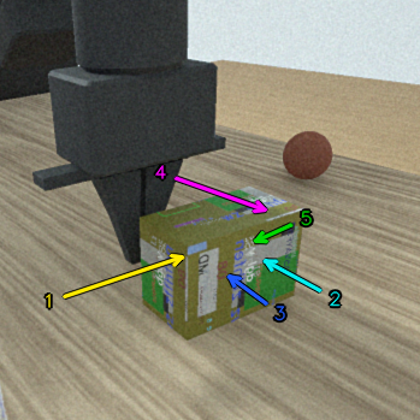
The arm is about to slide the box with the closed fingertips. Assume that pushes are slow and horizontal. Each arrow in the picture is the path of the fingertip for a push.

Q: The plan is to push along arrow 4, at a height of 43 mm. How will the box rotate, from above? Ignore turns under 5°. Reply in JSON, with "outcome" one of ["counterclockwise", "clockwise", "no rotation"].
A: {"outcome": "clockwise"}
